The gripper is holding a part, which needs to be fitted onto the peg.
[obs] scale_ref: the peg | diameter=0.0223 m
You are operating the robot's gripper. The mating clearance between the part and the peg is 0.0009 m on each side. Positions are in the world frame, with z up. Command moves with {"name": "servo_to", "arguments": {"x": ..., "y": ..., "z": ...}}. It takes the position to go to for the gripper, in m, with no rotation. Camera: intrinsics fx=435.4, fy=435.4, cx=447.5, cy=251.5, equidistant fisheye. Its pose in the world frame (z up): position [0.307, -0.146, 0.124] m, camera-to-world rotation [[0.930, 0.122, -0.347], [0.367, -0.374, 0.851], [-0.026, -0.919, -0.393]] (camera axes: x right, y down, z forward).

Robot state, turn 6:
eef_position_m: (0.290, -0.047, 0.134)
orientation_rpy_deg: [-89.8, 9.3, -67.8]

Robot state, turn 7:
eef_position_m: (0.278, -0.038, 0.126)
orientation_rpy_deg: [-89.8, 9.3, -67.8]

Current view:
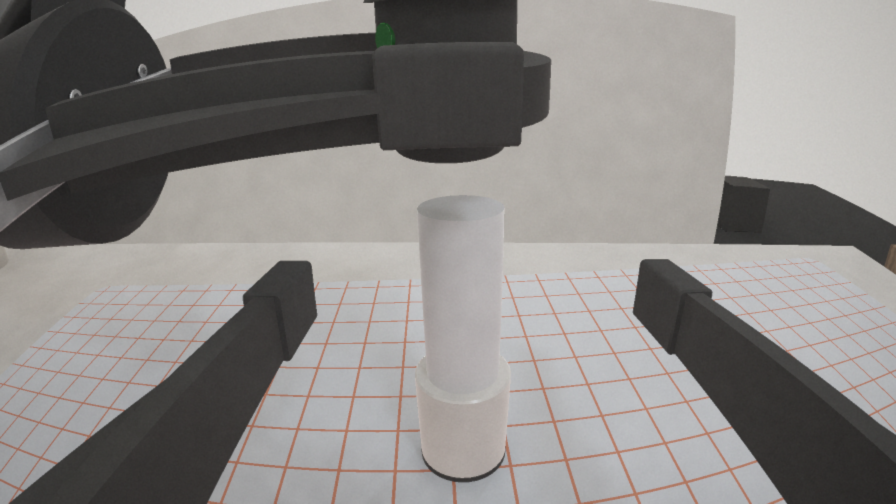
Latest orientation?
[-89.8, 9.3, -67.8]
